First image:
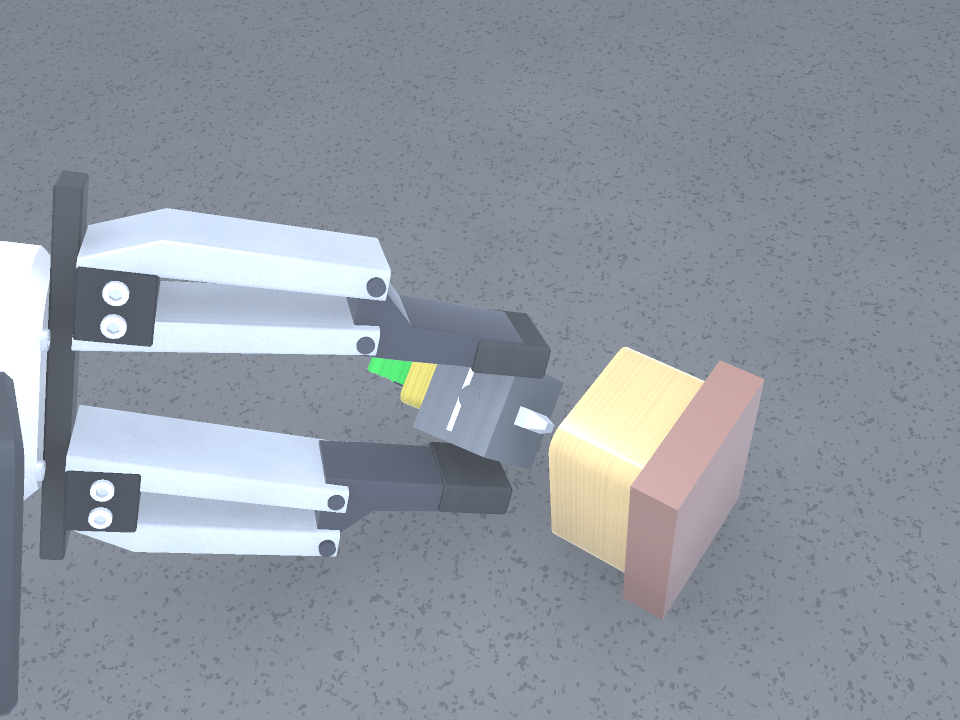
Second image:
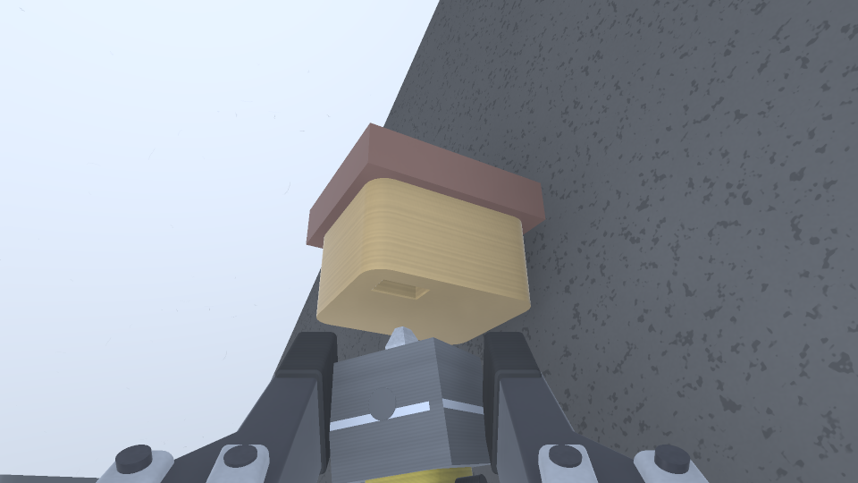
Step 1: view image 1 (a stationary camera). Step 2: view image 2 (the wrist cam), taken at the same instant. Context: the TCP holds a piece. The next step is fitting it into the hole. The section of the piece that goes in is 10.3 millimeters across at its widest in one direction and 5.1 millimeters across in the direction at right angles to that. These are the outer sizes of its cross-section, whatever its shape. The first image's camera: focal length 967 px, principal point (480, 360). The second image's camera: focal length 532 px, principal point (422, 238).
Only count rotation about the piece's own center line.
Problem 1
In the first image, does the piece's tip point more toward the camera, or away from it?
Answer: Toward
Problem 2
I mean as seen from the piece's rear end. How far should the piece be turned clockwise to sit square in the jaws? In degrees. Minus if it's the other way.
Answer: +26
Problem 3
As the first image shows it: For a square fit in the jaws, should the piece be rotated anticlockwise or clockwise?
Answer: Anticlockwise
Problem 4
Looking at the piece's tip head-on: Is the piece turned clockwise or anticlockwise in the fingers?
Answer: Clockwise
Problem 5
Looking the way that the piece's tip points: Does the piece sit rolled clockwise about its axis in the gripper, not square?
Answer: No
